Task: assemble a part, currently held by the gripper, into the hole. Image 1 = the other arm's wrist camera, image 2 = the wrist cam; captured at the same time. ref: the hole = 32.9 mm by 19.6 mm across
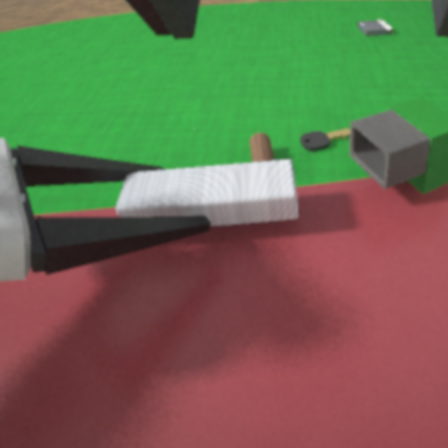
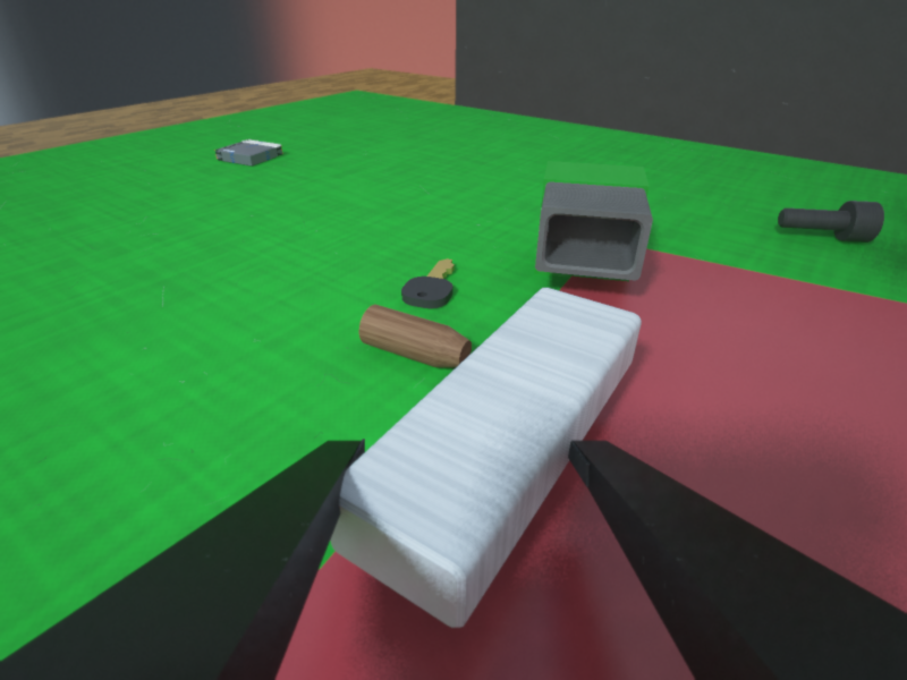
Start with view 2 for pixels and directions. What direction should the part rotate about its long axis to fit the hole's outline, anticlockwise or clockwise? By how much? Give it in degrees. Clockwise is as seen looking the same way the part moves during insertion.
0.2° anticlockwise
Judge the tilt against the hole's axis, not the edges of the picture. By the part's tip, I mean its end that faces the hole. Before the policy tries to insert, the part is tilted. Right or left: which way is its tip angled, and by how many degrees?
Right, 21.2 degrees
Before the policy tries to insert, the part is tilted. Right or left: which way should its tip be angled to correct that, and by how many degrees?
Left, 21.2 degrees
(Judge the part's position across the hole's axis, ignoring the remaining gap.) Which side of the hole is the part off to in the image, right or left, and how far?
Left, 2.1 mm
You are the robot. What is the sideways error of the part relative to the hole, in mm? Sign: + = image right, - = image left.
-2.1 mm
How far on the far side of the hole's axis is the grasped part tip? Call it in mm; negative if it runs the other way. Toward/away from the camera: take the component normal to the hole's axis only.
6.4
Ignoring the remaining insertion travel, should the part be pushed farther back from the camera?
No.
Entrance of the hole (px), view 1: [367, 154]
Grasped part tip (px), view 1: [295, 188]
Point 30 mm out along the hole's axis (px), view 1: [322, 170]
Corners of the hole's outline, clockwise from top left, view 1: [352, 127], [385, 155], [382, 183], [352, 154]
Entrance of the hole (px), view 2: [591, 244]
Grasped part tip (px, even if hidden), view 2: [585, 325]
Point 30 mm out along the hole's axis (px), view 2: [592, 281]
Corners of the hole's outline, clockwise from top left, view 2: [548, 215], [643, 222], [632, 272], [543, 264]
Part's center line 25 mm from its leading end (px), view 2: [551, 365]
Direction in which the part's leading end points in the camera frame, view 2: [0.55, -0.46, 0.70]
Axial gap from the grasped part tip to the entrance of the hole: 46.4 mm
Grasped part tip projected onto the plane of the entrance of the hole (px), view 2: [585, 260]
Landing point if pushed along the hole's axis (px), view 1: [366, 163]
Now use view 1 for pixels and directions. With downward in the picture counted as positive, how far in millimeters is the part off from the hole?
+4.2 mm
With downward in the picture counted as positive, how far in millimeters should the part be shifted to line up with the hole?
-4.2 mm
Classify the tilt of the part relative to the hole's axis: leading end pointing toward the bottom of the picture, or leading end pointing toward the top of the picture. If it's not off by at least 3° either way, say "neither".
Down
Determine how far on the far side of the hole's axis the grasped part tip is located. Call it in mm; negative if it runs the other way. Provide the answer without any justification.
5.2
